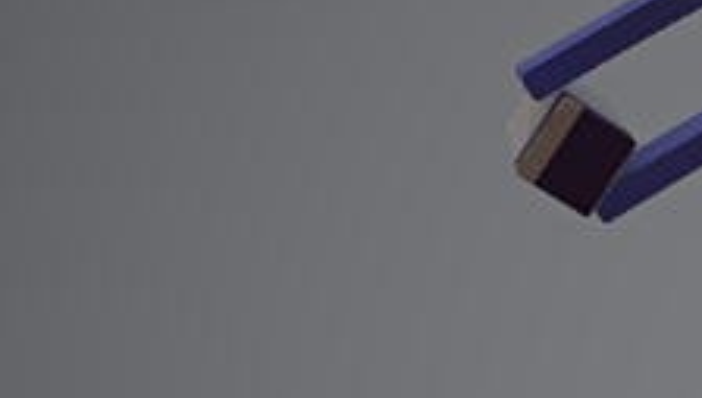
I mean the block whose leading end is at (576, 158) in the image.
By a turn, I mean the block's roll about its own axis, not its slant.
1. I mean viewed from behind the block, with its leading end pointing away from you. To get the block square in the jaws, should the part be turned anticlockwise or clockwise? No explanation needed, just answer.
Anticlockwise
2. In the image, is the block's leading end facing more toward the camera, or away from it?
Toward
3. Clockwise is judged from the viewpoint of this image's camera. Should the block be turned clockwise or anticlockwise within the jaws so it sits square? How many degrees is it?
Clockwise, 27°
